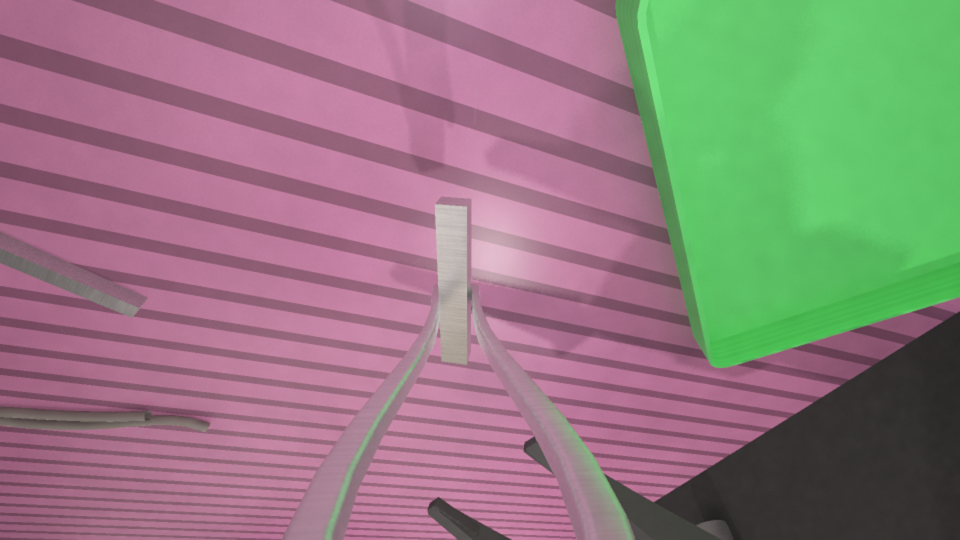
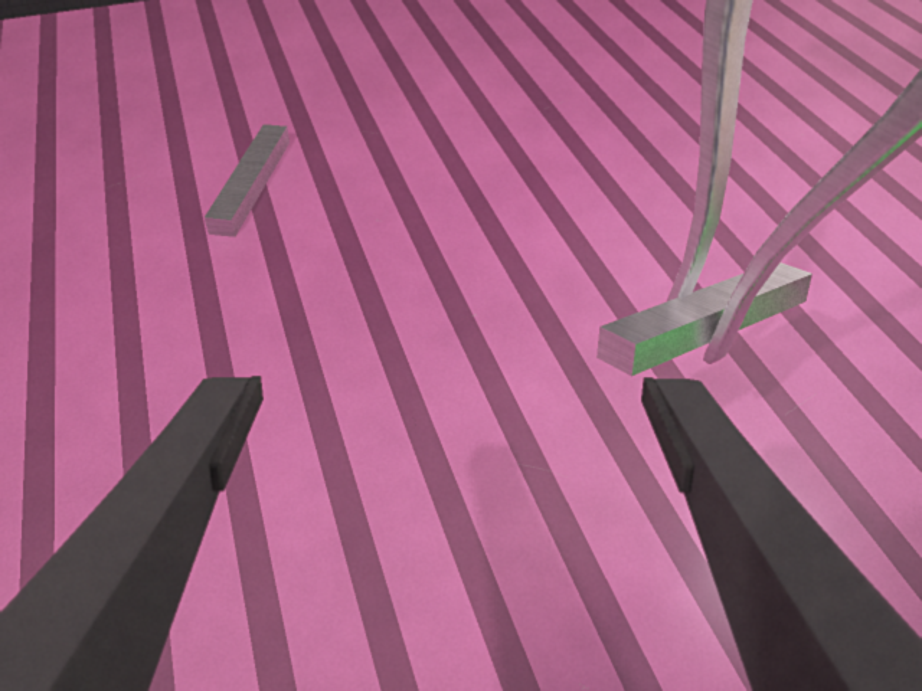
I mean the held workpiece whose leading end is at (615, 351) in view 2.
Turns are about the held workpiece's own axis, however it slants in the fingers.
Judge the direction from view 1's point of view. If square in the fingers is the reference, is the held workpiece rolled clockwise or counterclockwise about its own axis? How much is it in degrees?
clockwise, 13.8°
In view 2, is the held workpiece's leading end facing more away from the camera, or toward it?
toward
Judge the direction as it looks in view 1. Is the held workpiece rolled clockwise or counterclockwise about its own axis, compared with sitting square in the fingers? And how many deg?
clockwise, 13.8°
